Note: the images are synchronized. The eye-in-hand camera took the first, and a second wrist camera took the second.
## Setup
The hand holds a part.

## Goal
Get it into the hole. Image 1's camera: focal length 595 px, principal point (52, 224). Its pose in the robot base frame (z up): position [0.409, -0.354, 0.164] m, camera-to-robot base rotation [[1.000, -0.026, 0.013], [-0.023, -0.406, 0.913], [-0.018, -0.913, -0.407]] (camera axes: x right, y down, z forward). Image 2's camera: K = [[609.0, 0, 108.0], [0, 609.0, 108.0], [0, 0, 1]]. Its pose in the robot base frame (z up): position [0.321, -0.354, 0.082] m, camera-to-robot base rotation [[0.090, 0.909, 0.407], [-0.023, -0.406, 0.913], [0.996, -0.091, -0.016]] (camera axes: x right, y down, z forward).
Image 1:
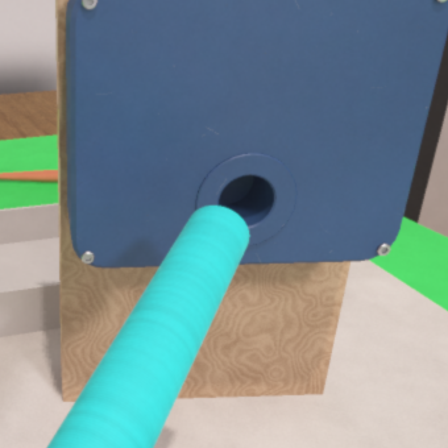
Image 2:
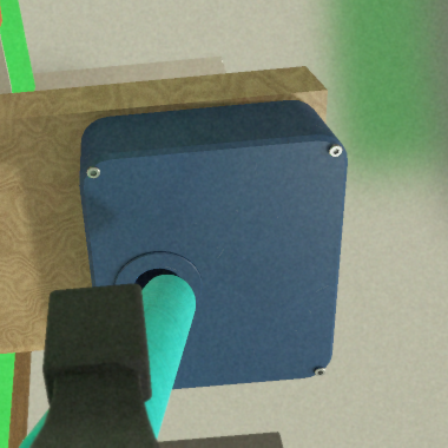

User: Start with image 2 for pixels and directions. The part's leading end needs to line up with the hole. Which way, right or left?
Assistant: left

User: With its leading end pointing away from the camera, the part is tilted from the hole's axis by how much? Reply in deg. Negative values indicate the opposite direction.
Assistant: 31

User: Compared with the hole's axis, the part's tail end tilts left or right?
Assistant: left

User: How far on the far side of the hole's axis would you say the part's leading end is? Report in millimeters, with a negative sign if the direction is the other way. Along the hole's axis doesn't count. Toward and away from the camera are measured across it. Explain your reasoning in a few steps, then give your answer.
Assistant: Image 2: leading end at (168, 302), hole at (158, 289)
Image 1: leading end at (218, 232), hole at (246, 202)
Let g be the gap along the axis, d the offset away from image 2's camera, and s the offset to the right in image 2
s ≈ 2.8 mm
In image 2 it looks 4.4 mm out along the axis: 0.65 g + 0.76 d - 0.01 s = 4.4
In image 1 it looks -11.4 mm across the axis (right is positive): 0.79 d + 0.62 s = -11.4
Solving: g = 26.3 mm, d = -16.6 mm
Answer: -16.6
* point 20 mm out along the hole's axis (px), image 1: (268, 227)
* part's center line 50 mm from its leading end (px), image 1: (154, 349)
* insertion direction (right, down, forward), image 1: [-0.02, -0.41, 0.91]
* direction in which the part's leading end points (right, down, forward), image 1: [0.48, -0.52, 0.71]
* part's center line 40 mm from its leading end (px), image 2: (151, 335)
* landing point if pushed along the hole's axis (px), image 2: (160, 252)
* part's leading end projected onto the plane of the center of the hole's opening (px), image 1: (195, 198)
